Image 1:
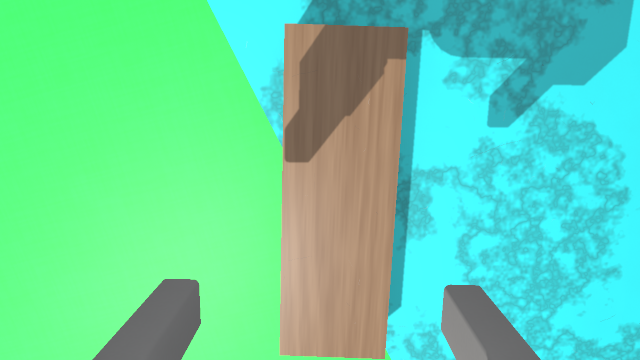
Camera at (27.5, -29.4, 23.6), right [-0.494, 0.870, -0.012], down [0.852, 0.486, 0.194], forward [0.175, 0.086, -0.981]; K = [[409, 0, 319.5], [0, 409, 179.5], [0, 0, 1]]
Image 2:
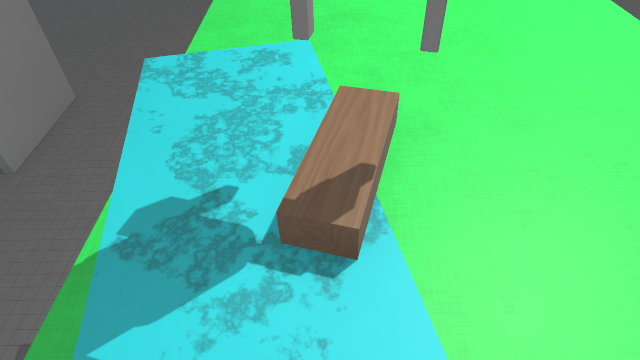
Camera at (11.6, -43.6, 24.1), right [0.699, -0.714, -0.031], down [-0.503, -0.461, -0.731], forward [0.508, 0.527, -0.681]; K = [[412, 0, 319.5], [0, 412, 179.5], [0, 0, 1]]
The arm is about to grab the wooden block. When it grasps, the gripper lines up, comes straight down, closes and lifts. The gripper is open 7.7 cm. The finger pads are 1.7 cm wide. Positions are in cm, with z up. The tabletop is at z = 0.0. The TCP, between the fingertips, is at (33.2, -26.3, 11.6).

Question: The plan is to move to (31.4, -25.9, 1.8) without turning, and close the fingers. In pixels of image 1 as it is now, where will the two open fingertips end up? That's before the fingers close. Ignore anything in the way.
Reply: (274, 193) and (416, 195)

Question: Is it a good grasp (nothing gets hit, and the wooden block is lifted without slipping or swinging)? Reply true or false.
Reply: true
